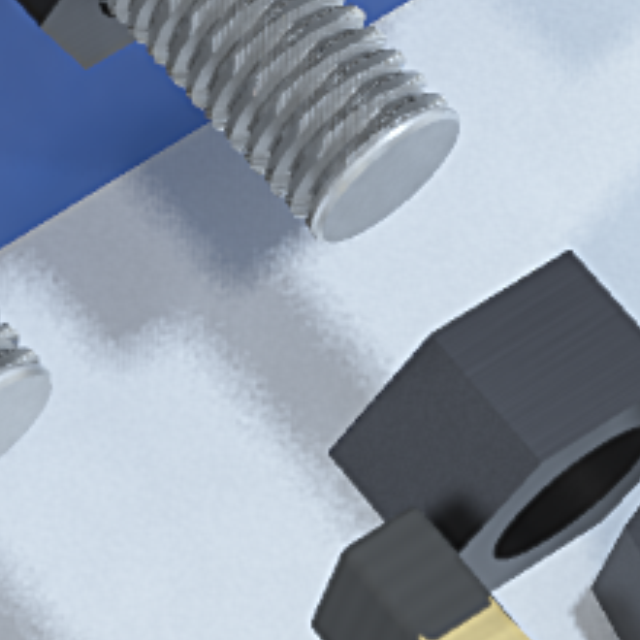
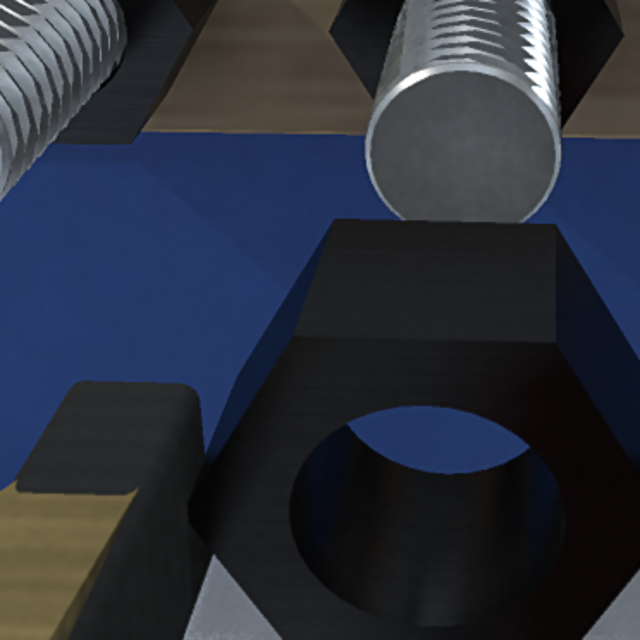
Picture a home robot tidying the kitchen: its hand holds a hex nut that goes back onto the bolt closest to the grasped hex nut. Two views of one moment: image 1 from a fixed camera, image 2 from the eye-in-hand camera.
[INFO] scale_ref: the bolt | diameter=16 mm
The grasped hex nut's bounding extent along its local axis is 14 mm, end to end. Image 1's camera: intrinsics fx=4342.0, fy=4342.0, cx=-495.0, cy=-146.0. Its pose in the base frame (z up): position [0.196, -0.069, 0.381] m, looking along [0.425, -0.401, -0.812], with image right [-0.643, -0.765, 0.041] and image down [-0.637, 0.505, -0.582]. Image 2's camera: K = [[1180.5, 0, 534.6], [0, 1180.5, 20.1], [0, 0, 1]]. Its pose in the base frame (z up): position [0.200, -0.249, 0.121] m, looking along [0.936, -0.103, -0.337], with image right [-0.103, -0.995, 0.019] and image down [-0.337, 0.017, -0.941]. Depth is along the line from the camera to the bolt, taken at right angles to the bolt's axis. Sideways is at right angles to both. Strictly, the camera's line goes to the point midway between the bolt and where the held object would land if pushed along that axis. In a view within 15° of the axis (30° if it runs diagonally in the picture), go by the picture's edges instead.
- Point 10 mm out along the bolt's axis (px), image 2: [455, 220]
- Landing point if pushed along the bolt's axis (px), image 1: [359, 252]
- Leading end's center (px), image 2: [446, 378]
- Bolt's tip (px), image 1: [391, 180]
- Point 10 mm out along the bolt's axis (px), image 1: [473, 269]
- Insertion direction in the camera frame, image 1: [-0.57, -0.68, 0.46]
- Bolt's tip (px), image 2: [463, 156]
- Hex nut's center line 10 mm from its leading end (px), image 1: [544, 459]
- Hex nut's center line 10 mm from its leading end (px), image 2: [432, 478]
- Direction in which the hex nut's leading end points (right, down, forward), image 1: [-0.55, -0.69, 0.47]
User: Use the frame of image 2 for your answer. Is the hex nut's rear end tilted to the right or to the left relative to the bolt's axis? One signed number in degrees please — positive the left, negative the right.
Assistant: 1
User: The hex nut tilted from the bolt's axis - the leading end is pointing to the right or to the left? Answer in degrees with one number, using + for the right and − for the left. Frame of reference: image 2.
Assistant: 1
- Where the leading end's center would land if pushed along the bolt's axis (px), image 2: [456, 278]
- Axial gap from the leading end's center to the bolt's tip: 13.1 mm
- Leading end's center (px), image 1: [464, 367]
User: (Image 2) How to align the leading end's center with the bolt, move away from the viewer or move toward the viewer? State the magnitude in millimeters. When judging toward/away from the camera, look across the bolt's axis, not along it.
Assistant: Toward, 11.0 mm
